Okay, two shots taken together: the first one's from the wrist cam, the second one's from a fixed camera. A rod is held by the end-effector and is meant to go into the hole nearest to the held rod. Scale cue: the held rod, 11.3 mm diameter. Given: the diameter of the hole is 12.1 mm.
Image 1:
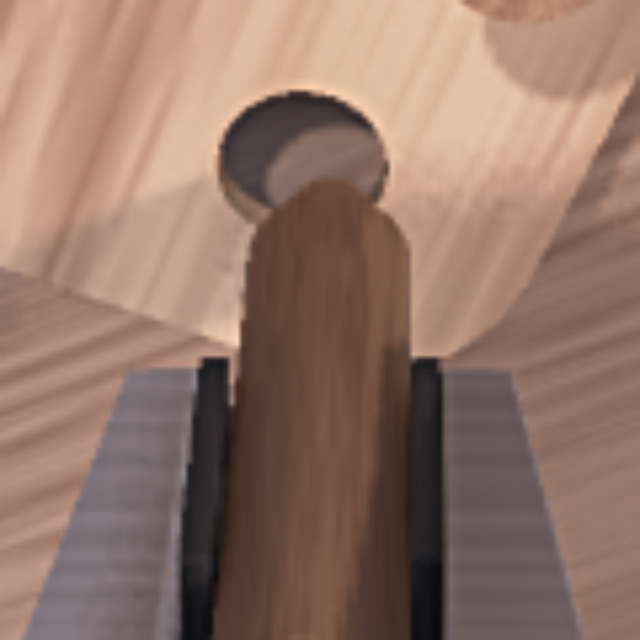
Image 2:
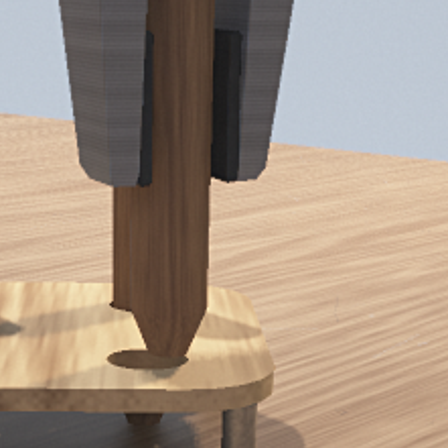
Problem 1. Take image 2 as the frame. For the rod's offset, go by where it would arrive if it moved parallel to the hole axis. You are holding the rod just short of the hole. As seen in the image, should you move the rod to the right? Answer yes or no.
No
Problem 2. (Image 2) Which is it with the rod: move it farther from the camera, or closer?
Move it farther from the camera, 2 mm.
